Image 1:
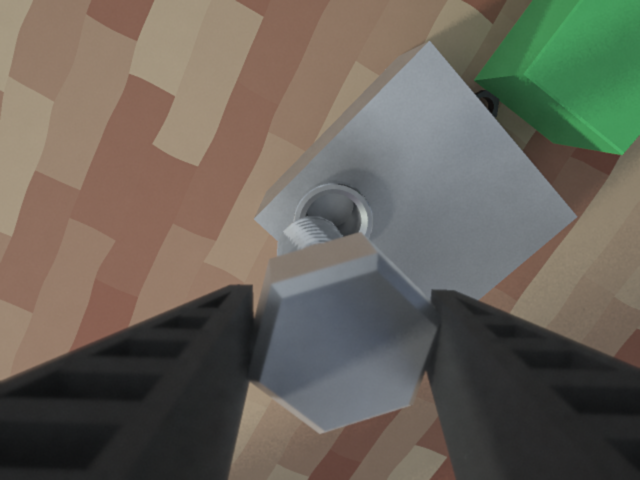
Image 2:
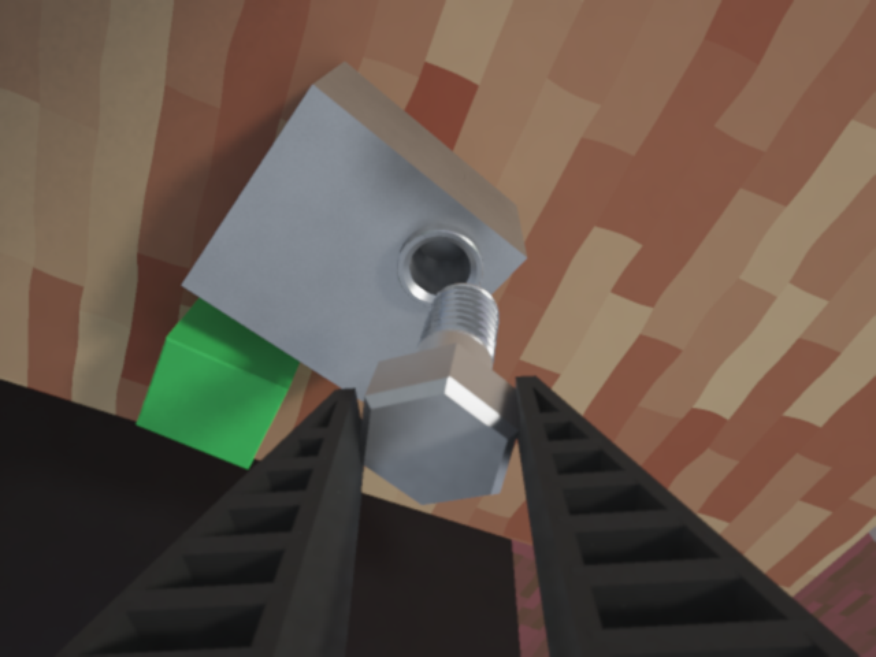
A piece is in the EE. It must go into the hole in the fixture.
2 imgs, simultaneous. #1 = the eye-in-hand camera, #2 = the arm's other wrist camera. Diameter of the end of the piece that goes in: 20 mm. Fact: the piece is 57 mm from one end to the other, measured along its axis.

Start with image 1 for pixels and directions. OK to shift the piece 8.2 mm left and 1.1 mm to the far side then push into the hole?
Not yet. That move goes the wrong way. Swing the piece's rear end 6.1 degrees left, pivoting on its leading end. Shift the piece 8.2 mm right and 1.1 mm to the far side. Then slide it straight in.
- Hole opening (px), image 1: (333, 223)
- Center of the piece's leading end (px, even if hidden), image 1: (310, 248)
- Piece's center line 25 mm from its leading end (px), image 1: (322, 281)
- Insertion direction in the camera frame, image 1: [-0.03, -0.30, 0.95]
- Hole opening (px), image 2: (439, 271)
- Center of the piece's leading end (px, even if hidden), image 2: (464, 312)
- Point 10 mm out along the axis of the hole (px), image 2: (438, 285)
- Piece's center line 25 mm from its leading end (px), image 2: (453, 362)
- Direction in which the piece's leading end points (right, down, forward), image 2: [0.15, -0.52, 0.84]
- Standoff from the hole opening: 28.5 mm
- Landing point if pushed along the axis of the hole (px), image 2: (465, 269)
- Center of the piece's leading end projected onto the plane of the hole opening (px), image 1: (310, 222)
